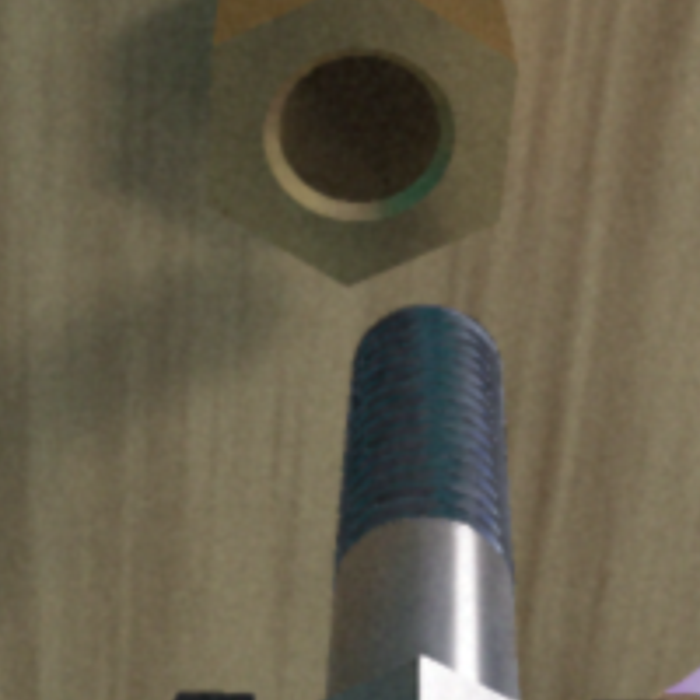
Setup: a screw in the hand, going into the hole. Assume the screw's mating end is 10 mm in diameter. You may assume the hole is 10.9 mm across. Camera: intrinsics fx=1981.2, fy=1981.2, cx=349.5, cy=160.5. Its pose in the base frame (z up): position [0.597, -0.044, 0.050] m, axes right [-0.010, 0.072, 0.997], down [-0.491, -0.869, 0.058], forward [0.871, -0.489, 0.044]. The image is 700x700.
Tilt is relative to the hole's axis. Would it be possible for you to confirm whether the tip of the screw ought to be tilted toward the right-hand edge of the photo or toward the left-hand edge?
It ought to be tilted toward the left-hand edge.
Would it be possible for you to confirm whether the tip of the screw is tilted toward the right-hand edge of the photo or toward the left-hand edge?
It is tilted toward the right-hand edge.
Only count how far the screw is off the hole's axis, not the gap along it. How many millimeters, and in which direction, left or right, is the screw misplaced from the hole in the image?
3.3 mm, right
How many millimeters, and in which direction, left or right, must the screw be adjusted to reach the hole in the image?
3.3 mm, left
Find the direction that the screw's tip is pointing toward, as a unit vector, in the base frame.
[0.99, -0.10, 0.06]
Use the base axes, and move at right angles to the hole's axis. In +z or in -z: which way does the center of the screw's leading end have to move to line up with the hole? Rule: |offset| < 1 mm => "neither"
-z
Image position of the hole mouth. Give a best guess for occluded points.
[359, 136]
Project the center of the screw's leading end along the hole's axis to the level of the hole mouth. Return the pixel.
[419, 299]
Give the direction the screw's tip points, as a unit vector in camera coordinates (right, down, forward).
[0.04, -0.40, 0.92]
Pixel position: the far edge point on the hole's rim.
[365, 208]
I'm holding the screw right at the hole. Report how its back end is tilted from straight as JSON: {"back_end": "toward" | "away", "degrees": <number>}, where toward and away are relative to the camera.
{"back_end": "toward", "degrees": 2.0}
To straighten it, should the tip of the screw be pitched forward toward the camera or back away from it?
The tip should be pitched forward toward the camera.
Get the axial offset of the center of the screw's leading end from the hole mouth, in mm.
9.0 mm
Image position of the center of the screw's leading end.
[426, 367]
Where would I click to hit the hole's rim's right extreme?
[441, 130]
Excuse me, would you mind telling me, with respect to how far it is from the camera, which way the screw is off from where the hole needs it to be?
Too far from the camera
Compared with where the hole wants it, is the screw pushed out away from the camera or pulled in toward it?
Pushed out
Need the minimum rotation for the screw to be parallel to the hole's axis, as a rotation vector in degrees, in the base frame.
[0, 3, 2]
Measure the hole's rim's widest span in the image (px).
163 px
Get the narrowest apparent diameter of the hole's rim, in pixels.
148 px
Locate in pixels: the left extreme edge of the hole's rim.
[278, 142]
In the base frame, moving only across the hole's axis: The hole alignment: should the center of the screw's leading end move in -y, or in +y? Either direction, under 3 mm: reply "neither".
+y
